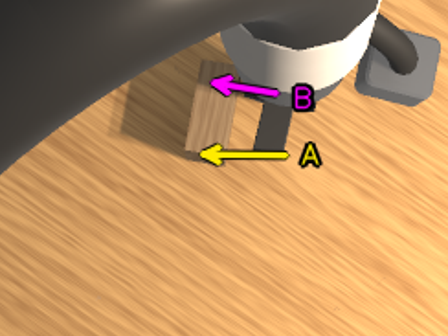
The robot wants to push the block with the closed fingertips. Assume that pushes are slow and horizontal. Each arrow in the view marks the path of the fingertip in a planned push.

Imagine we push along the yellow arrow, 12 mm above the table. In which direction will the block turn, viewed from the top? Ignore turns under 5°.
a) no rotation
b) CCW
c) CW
c
